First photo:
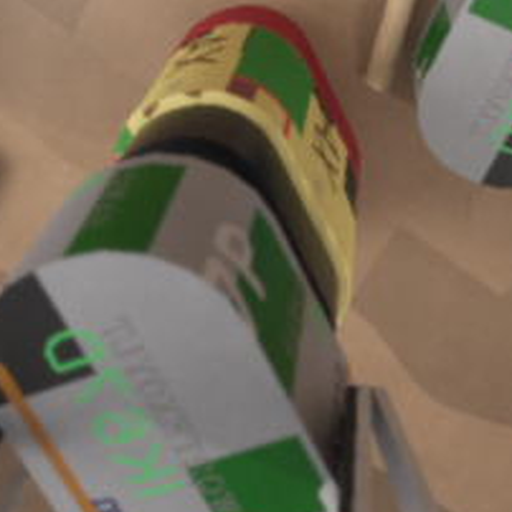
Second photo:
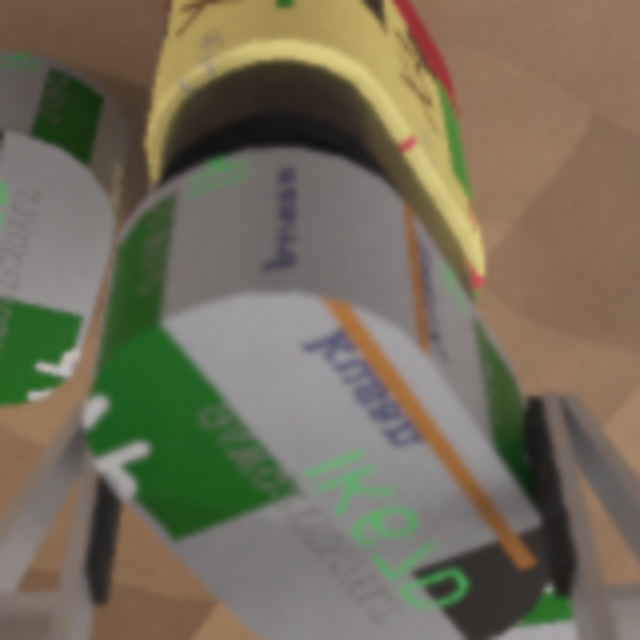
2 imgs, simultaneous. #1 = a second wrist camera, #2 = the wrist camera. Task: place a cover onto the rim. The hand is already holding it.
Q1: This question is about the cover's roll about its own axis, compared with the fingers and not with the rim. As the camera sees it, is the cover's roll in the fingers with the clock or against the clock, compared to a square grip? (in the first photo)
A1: against the clock

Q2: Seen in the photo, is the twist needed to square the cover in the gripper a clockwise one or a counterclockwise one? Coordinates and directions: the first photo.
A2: It's a clockwise twist.

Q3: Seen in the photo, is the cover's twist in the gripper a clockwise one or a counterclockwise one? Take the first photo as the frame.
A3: It's a counterclockwise twist.
